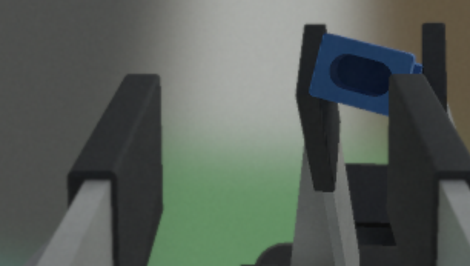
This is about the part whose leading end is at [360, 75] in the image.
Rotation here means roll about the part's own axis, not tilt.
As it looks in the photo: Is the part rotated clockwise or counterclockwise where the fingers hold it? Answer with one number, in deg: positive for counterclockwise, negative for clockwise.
-14.4
